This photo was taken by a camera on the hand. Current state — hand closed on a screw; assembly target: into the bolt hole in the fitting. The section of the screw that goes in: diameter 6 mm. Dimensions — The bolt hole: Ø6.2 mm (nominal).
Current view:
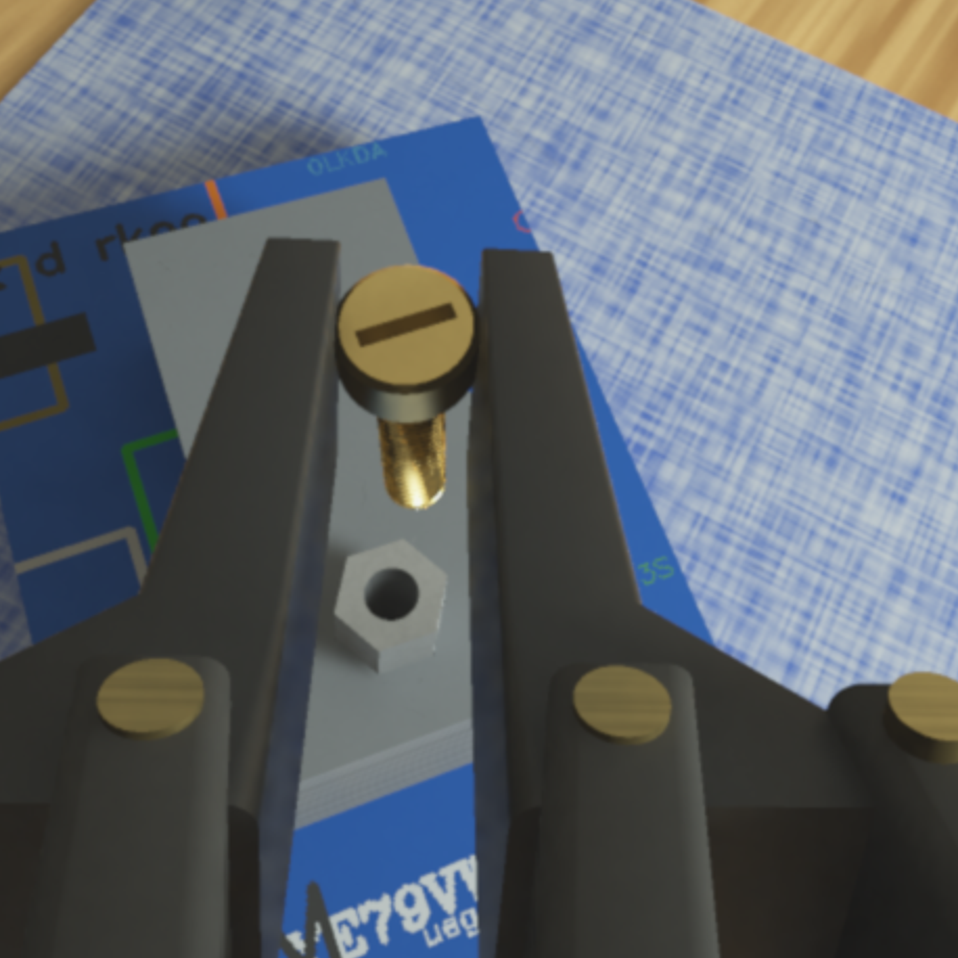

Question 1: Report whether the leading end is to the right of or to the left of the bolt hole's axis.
Right

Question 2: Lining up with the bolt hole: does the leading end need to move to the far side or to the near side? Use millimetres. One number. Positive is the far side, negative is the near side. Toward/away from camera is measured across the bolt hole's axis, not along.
-2

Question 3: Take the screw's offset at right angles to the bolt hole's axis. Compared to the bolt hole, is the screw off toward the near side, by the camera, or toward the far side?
Toward the far side, 2 mm.

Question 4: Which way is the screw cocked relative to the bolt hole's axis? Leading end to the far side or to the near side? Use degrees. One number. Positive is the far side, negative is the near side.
0.1

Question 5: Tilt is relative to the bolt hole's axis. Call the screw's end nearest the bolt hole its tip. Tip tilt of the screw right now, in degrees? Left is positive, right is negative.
-2.6°

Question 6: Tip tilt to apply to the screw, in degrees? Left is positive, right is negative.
+2.6°

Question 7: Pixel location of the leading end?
[414, 481]

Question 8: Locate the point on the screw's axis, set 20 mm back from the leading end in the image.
[409, 390]

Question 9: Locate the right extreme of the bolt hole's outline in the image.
[419, 594]

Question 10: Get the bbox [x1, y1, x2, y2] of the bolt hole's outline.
[363, 567, 419, 620]

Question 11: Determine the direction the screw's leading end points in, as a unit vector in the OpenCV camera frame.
[-0.08, 0.49, 0.87]

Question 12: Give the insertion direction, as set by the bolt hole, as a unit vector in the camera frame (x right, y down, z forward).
[-0.12, 0.49, 0.86]

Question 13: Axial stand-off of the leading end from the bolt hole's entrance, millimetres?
29 mm

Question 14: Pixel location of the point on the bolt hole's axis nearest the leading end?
[395, 497]
